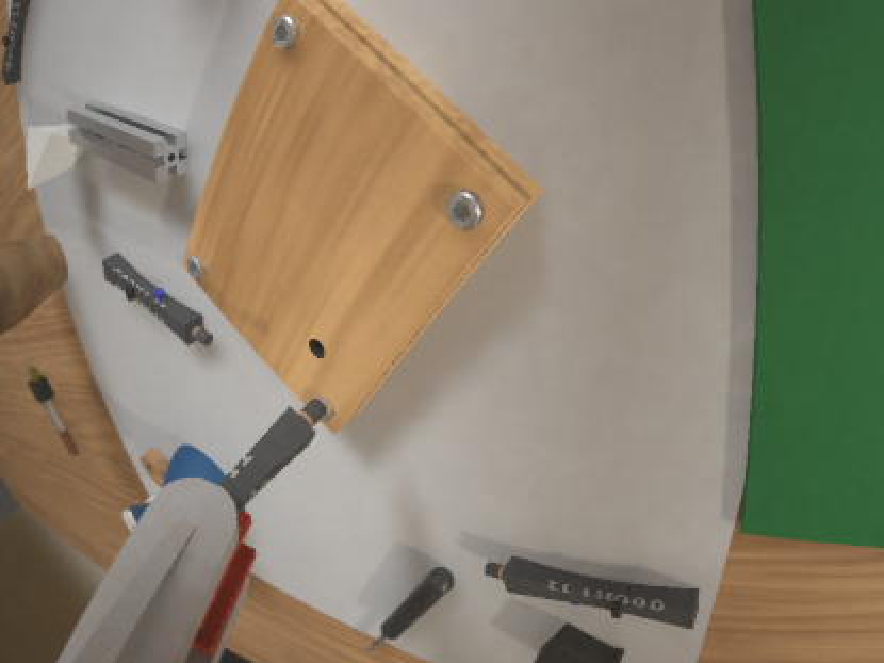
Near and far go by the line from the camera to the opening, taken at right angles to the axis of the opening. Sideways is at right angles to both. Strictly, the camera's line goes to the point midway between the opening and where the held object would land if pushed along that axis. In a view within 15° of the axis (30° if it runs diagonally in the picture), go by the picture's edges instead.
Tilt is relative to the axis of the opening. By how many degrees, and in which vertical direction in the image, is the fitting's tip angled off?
4° up
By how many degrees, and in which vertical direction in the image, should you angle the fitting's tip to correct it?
4° down
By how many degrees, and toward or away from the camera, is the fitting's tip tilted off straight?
7 degrees, toward the camera.
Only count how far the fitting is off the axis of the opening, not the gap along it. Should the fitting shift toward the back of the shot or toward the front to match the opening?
Toward the back
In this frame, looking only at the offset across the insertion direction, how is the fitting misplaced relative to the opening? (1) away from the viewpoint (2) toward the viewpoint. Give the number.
2
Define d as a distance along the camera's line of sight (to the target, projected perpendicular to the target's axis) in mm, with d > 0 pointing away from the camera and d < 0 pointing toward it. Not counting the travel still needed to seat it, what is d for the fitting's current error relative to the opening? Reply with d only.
-5.3
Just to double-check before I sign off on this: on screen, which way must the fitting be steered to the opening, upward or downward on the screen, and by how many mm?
Upward, 8.9 mm
